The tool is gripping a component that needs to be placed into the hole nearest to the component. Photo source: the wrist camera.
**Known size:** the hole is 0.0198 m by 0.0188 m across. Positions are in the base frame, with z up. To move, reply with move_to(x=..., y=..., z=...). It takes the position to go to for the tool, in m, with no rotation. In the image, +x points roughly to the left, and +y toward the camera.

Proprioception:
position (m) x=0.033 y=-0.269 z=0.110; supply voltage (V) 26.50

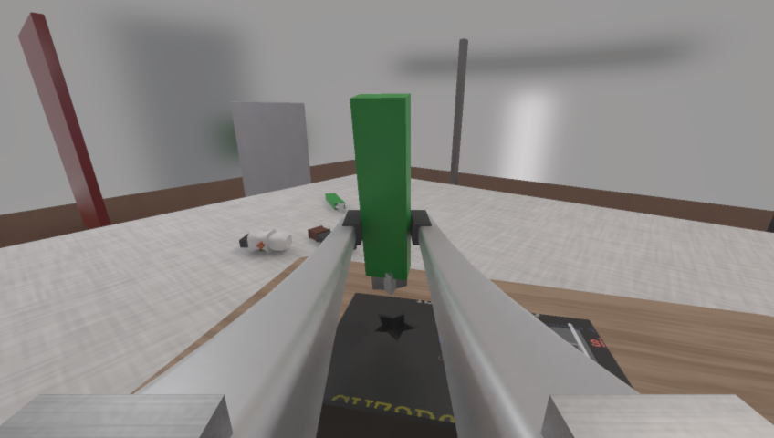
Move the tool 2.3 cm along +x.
move_to(x=0.056, y=-0.269, z=0.110)

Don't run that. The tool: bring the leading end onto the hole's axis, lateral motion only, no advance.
move_to(x=0.031, y=-0.269, z=0.110)
